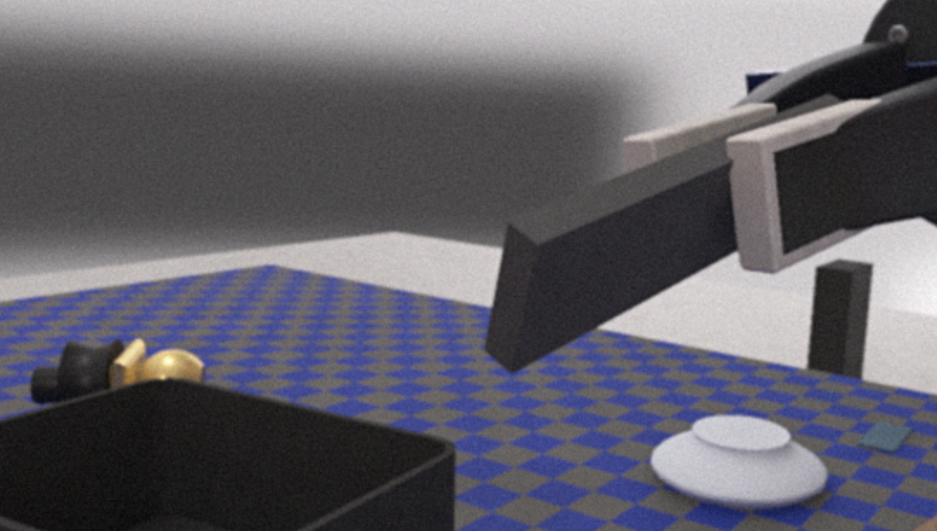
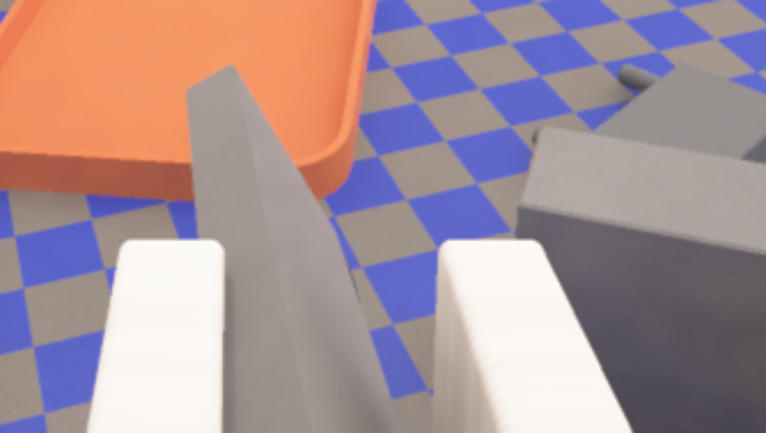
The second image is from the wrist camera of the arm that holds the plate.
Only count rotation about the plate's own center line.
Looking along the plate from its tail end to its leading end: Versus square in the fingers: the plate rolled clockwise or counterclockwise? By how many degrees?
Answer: Counterclockwise, 30°
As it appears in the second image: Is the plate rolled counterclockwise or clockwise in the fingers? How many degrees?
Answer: Counterclockwise, 30°
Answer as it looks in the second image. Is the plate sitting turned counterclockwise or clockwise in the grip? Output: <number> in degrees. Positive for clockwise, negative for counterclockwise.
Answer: -30
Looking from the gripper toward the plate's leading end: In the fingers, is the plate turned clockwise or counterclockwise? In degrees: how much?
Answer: Counterclockwise, 30°
